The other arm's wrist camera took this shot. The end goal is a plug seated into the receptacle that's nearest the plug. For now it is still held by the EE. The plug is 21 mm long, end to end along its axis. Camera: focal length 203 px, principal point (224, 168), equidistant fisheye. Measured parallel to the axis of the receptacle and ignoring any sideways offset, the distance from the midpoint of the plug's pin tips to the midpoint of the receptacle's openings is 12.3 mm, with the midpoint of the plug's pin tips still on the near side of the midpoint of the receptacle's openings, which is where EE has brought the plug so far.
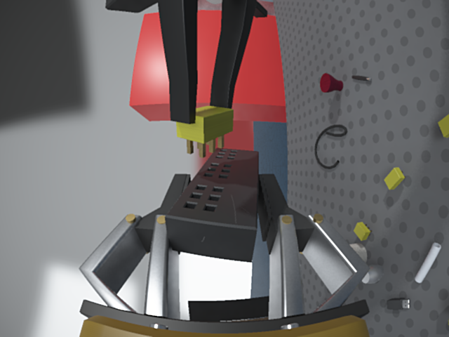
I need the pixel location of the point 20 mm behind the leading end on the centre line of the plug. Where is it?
(205, 112)
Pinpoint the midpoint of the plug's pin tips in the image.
(206, 149)
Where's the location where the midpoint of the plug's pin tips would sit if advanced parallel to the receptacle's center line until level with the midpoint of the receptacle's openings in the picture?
(206, 171)
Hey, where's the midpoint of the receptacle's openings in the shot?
(218, 170)
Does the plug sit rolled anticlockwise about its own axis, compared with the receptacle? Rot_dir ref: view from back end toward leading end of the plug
no
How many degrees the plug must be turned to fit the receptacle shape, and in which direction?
24° counterclockwise
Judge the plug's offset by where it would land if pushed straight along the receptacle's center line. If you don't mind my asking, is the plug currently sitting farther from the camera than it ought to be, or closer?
closer
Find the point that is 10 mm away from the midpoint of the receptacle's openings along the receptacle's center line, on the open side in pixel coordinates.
(219, 153)
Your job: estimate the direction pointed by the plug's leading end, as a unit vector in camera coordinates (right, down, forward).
[-0.03, 0.89, 0.45]
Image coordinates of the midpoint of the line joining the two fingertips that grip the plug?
(203, 119)
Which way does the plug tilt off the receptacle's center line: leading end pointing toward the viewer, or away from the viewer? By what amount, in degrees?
away, 6°
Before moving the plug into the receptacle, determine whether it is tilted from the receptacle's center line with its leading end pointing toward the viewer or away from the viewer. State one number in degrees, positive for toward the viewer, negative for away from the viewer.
-6
